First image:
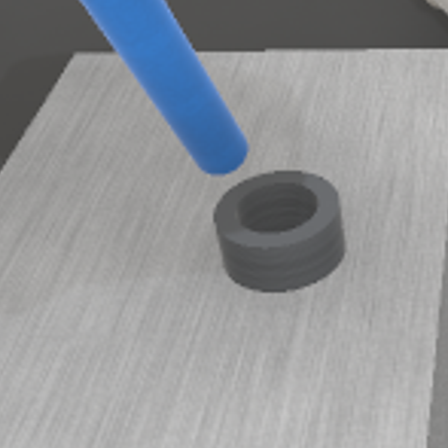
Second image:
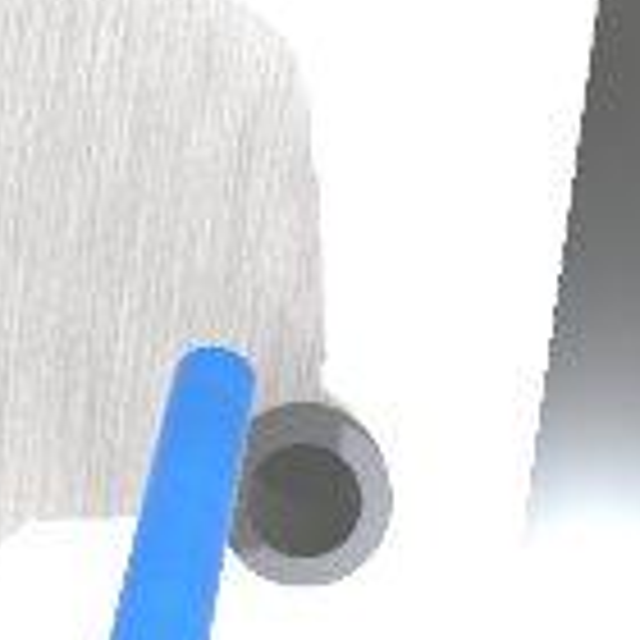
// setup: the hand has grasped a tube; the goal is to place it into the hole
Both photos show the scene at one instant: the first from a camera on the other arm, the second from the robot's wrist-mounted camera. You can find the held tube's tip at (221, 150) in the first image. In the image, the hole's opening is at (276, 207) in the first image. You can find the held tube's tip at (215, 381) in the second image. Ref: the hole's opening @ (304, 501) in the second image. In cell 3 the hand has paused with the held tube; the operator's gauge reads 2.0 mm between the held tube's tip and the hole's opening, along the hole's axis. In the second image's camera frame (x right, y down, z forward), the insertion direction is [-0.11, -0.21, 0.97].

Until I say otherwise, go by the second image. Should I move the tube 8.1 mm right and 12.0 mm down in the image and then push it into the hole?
Not yet. Tilt the tube's rear end 6 degrees right and 28 degrees up in the image, pivoting on its tip. Then make that move, and push it straight in.
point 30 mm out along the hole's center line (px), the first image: (242, 12)
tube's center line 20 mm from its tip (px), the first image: (176, 82)
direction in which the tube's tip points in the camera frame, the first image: [0.07, 0.44, 0.89]
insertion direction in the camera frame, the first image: [0.03, 0.82, 0.57]
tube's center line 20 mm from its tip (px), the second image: (185, 517)
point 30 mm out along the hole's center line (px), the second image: (306, 572)
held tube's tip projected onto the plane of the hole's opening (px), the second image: (216, 378)
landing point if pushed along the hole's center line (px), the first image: (223, 162)

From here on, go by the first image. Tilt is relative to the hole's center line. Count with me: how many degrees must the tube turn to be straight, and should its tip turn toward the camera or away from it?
27 degrees, toward the camera.

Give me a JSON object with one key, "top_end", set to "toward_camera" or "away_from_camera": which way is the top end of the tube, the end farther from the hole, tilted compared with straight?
{"top_end": "toward_camera"}

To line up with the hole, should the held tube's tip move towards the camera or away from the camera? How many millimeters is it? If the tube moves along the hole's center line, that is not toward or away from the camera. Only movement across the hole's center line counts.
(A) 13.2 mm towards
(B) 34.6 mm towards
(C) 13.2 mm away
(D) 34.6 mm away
A
